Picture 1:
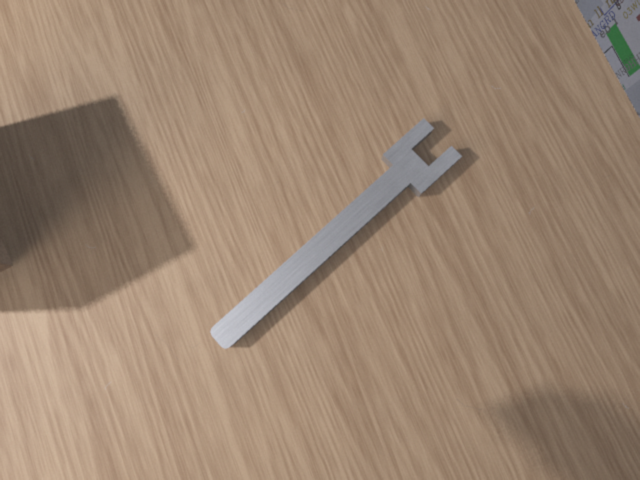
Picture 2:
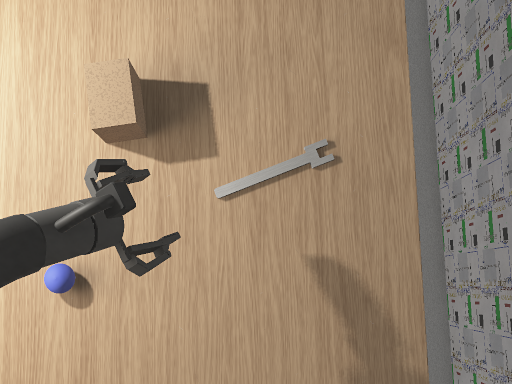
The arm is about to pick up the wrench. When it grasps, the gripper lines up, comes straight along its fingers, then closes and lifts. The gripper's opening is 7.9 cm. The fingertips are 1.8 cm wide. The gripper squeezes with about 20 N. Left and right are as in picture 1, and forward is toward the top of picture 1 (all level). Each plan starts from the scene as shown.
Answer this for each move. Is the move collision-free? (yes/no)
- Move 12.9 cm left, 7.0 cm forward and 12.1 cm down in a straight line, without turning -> no
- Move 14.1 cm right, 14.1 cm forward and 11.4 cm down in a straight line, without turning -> yes
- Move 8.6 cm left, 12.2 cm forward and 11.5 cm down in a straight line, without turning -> no
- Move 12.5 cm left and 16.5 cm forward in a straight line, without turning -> yes
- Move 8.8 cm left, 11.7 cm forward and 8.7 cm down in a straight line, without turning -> no
